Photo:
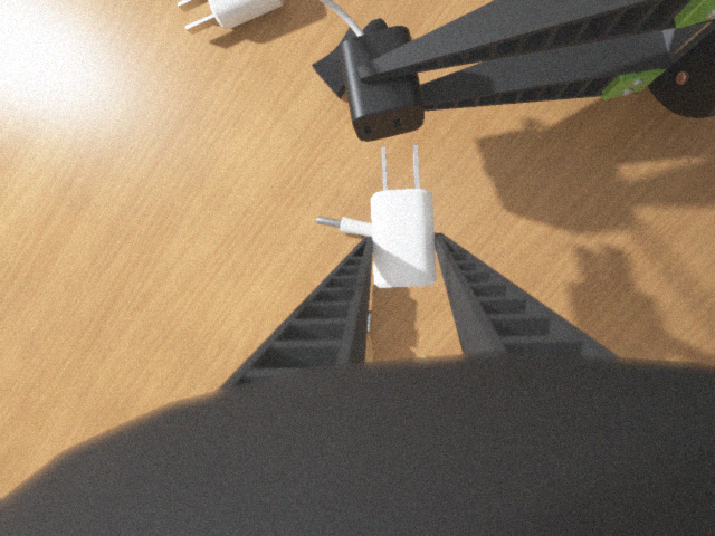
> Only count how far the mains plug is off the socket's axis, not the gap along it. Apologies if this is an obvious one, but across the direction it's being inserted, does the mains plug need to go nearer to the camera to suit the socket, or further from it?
further
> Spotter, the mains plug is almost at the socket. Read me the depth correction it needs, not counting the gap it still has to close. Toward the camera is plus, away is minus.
-4 mm
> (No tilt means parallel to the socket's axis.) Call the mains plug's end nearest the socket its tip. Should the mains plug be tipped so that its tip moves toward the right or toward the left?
Its tip should move toward the left.
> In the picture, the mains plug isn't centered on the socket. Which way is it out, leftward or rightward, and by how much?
Rightward, 5 mm
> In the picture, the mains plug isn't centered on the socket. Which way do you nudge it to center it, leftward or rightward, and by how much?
Leftward, 5 mm
